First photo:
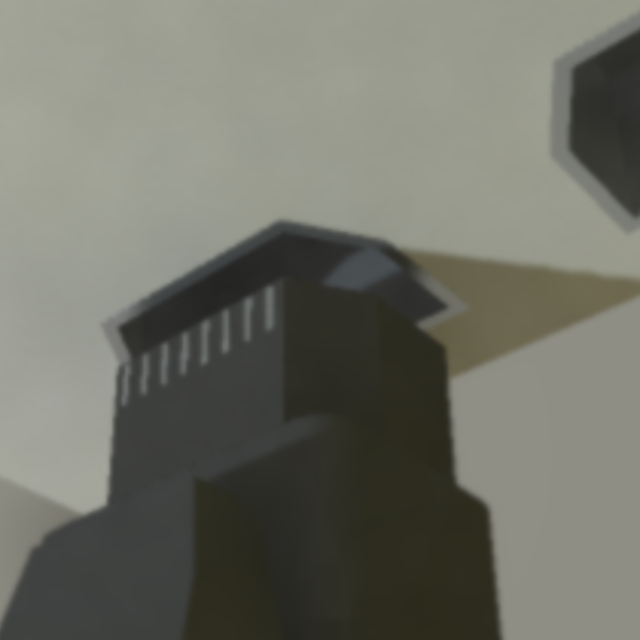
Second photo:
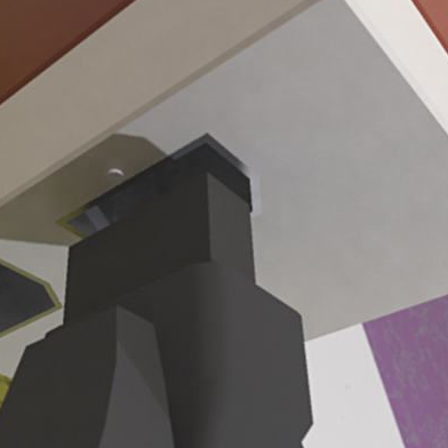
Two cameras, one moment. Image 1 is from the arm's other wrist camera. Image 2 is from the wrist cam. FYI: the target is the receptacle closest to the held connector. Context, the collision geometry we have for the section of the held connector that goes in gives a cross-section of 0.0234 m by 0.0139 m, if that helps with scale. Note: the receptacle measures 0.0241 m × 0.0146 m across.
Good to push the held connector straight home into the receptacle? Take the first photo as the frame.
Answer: Yes. It's lined up and straight, so slide it straight in.
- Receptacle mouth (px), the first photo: [263, 326]
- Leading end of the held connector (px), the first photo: [261, 363]
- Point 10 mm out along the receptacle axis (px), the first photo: [262, 439]
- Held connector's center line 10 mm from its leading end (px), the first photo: [260, 481]
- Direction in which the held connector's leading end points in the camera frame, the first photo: [0.00, -0.87, 0.50]
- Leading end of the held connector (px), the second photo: [169, 234]
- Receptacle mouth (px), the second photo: [168, 211]
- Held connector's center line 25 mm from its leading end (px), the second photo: [170, 417]
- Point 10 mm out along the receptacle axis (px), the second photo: [168, 276]
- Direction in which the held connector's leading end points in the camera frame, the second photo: [0.00, -0.87, 0.50]
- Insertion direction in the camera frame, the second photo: [0.00, -0.87, 0.50]
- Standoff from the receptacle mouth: 3.6 mm
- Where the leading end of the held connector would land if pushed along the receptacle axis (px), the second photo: [169, 212]
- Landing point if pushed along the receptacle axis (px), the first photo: [262, 324]

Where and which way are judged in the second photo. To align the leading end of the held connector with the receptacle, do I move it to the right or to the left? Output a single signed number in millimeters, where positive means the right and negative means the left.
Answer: -0.1
